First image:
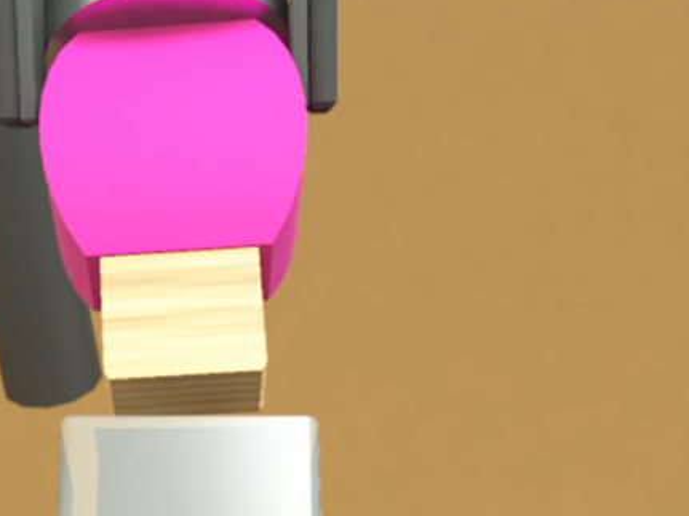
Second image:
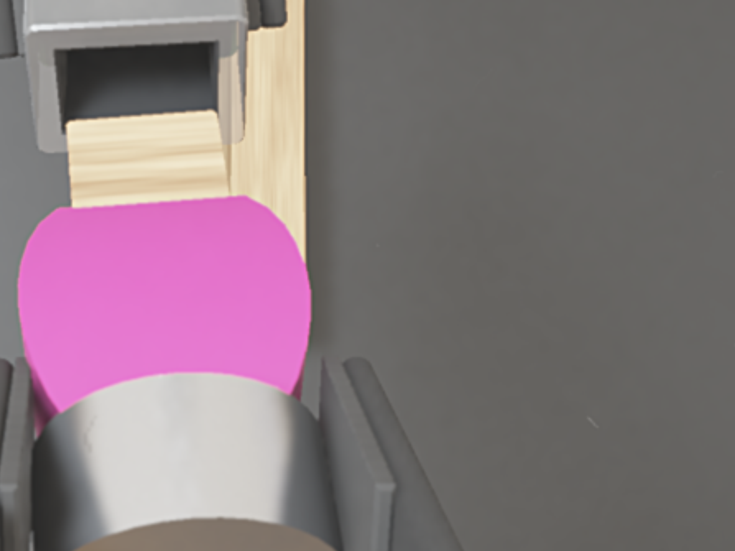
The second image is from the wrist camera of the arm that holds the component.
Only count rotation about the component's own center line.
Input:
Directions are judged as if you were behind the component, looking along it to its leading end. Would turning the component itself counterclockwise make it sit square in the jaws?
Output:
no
